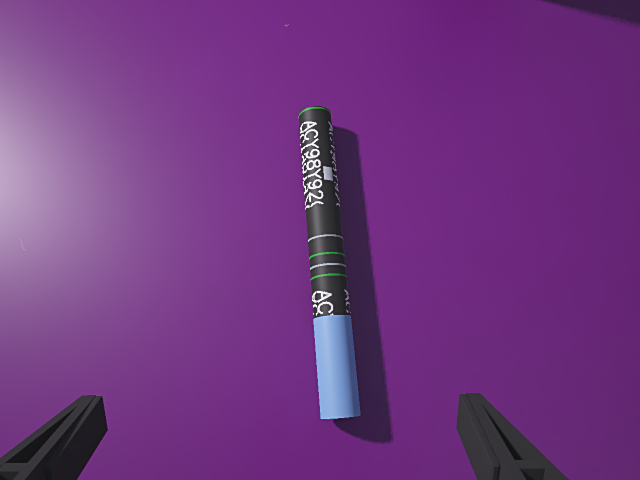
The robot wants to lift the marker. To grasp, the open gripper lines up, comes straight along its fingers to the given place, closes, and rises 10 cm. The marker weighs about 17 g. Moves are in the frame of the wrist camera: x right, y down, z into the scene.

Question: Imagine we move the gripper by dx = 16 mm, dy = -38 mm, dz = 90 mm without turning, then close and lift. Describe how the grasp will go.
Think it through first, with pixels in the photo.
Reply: Open fingertips: [234, 251] and [434, 250]
Their height above the table: 12 mm
Way in: clear.
The fingers overlap it by 8 mm from their tips.
Width at the pads: 15 mm
Once gripped, the pads press on it about 15° from head-on.
Weight: about 17 g
Center of mass: [326, 251]
The pads can hold that.
Answer: It's held firmly, and lifts cleanly.

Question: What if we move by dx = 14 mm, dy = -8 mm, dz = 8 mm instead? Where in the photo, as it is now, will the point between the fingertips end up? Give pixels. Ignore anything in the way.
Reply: [338, 369]
